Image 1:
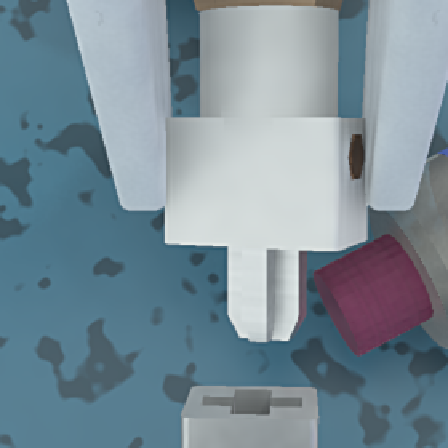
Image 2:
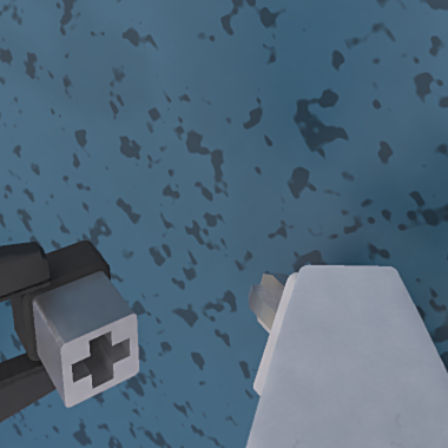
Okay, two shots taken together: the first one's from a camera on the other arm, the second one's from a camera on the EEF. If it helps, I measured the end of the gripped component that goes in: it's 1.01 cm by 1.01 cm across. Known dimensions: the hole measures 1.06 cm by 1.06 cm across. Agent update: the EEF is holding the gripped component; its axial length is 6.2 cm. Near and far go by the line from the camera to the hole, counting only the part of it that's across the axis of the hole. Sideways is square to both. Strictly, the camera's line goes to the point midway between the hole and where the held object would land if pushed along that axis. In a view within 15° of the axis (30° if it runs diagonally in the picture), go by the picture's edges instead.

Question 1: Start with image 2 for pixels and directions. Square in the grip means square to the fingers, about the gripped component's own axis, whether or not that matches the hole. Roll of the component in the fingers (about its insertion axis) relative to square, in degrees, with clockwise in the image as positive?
20.4°

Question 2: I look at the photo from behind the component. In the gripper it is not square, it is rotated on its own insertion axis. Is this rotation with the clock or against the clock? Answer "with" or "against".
with

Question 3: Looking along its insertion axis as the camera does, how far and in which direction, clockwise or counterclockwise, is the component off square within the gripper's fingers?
It's 20.4° clockwise off square in the fingers.

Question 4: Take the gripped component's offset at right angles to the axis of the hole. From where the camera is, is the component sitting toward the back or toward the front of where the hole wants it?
back

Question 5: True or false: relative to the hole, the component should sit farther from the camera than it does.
False

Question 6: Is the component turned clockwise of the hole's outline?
Yes.

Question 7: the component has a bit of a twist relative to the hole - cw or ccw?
cw

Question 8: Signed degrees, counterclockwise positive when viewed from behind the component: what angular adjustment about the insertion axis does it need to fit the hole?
+18.9

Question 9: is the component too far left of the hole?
no

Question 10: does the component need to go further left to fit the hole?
yes

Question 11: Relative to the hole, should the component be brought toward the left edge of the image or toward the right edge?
It should be brought toward the left edge.
